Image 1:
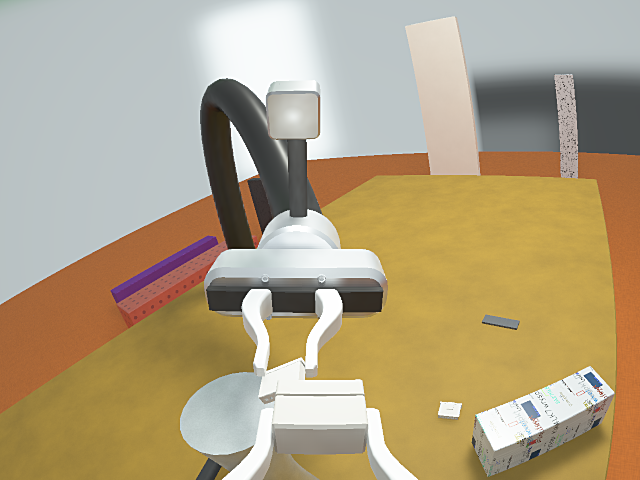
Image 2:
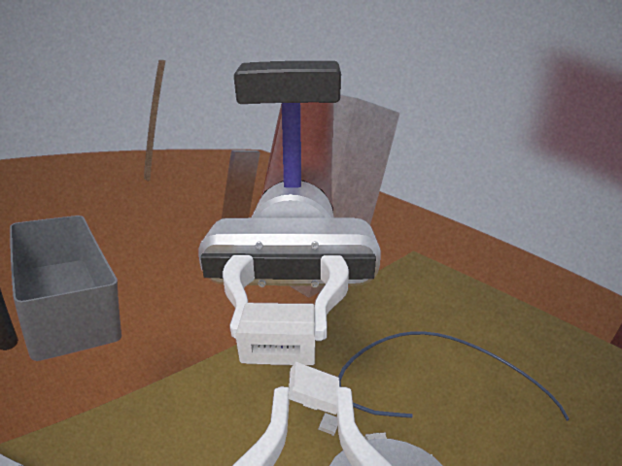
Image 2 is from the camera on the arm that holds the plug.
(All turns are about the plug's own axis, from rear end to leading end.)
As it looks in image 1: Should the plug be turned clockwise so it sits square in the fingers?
yes
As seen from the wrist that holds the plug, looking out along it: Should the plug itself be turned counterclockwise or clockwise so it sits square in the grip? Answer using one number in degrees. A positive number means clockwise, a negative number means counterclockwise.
-29
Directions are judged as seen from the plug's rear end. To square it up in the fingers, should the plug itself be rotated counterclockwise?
yes
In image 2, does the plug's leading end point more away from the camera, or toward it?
away
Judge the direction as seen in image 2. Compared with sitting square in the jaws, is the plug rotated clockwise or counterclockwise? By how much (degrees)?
clockwise, 29°
